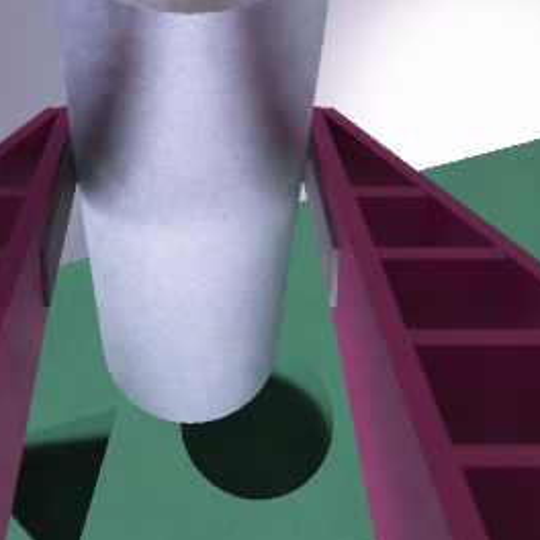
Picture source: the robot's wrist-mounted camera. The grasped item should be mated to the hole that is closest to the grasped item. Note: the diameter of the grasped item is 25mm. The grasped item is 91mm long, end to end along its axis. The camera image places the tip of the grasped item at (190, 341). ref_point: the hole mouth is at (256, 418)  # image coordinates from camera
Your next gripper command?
Swing the grasped item's rear end 7° toward the bottom of the picture, pivoting on its tip. Move the grasped item 10 mm to the right and 3 mm toward the bottom of the picture. Then guide it straight in.
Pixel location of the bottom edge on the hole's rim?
(258, 499)
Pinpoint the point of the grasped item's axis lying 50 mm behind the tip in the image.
(190, 153)
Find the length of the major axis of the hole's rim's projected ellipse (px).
158 px
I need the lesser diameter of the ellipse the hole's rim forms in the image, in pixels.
152 px
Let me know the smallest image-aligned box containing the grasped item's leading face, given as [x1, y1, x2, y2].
[116, 274, 264, 414]
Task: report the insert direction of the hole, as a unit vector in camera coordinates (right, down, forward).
[0.03, 0.51, 0.86]
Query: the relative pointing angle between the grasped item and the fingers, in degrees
56°
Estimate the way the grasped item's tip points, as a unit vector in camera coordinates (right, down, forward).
[0.00, 0.62, 0.79]
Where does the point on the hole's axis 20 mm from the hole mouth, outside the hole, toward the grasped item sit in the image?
(259, 389)
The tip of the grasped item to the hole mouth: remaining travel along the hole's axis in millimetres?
Hard to tell from nearly end-on: roughly 28 to 49 mm. A look from the side would settle it.
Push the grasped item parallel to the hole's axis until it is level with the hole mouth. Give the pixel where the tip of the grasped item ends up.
(195, 399)
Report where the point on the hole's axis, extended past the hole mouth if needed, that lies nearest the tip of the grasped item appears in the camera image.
(262, 363)
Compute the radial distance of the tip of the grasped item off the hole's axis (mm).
11 mm
